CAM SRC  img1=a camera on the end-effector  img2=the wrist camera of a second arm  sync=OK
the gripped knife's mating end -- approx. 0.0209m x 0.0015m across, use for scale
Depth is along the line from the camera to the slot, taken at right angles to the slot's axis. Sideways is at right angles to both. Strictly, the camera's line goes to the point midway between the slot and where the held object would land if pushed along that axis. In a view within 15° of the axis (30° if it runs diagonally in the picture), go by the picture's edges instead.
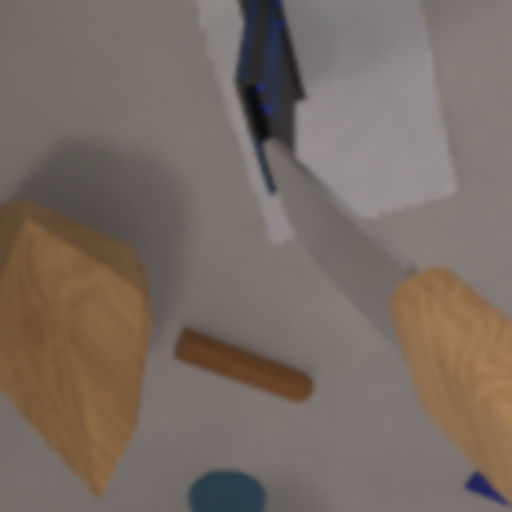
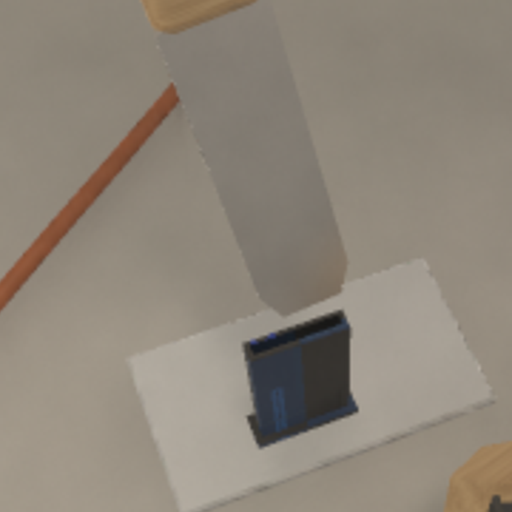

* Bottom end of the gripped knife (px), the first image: [275, 179]
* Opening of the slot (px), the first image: [264, 137]
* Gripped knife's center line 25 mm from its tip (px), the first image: [316, 222]
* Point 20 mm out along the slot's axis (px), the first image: [261, 190]
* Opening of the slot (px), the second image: [296, 334]
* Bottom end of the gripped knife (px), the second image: [312, 304]
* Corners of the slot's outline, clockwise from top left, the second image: [249, 345], [339, 314], [343, 323], [253, 355]
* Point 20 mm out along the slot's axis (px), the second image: [293, 289]
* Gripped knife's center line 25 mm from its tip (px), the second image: [282, 218]
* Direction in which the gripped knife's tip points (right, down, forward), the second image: [0.21, 0.65, 0.73]
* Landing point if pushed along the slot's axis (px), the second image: [313, 324]
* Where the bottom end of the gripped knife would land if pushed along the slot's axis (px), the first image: [276, 156]

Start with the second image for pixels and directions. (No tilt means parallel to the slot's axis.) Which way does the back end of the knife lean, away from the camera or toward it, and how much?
Away from the camera, 16 degrees.

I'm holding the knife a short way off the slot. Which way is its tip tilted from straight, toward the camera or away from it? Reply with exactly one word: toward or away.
toward

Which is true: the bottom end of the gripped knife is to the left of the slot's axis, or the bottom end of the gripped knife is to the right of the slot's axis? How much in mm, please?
3.9 mm right

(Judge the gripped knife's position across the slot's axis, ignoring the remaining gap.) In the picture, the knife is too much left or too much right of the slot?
Too much right

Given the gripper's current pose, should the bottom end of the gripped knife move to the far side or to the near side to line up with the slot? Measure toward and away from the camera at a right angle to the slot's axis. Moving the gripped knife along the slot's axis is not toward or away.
Near side

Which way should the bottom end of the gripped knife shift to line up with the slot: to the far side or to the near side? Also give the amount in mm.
2.4 mm to the near side
